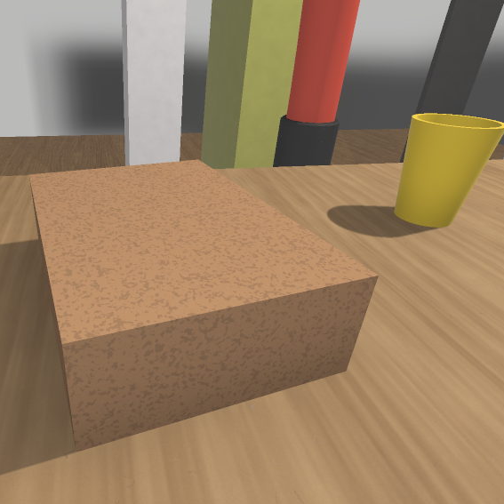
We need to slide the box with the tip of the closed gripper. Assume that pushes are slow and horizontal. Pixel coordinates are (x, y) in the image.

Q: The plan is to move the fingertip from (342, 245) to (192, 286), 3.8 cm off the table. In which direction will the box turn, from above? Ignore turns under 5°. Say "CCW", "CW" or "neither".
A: CW
